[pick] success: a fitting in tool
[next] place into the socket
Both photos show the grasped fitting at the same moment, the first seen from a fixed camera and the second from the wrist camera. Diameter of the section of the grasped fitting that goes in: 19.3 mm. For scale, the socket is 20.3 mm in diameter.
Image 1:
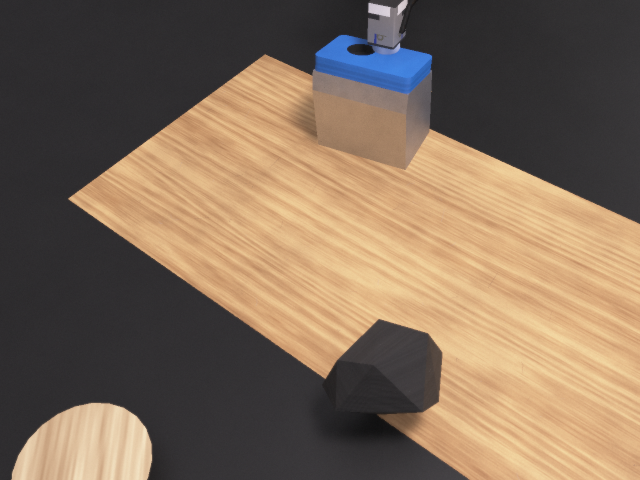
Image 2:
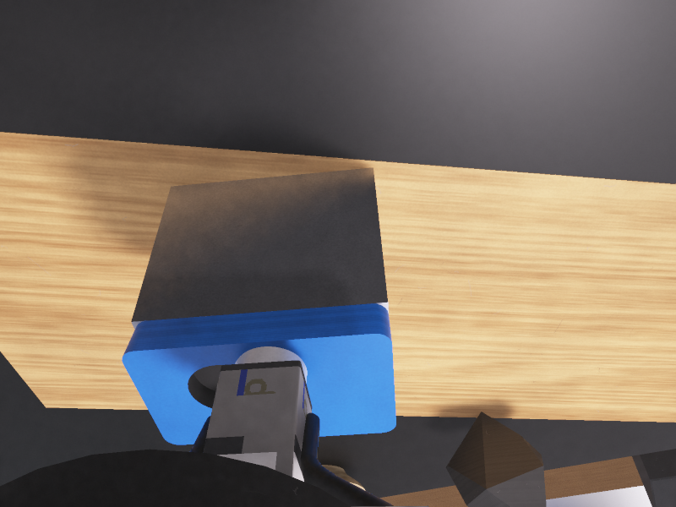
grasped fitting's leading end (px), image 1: (386, 48)
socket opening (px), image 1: (361, 49)
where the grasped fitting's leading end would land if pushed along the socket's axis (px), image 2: (271, 364)
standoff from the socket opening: 1 mm
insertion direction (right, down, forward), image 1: [-0.03, 0.79, 0.61]
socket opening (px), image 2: (224, 389)
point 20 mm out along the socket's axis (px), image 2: (209, 454)
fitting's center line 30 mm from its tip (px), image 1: (387, 7)
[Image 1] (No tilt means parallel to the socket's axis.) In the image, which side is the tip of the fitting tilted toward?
Right
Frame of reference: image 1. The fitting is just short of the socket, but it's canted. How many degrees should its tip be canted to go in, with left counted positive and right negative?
+2°
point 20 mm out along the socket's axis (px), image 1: (363, 22)
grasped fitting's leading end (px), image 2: (271, 368)
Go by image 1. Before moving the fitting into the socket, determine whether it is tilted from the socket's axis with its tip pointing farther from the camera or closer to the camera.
farther
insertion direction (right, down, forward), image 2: [0.00, -0.60, 0.80]
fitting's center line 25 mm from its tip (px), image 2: (260, 458)
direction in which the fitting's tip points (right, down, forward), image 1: [0.02, 0.75, 0.66]
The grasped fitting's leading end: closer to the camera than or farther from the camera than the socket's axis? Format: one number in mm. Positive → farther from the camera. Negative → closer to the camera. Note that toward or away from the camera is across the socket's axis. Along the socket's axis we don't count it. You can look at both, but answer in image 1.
2
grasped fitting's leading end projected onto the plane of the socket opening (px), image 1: (385, 49)
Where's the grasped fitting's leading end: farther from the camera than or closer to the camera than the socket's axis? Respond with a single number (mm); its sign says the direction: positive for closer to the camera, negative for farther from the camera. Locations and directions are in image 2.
13
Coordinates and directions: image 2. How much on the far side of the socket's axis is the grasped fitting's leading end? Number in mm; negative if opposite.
-13
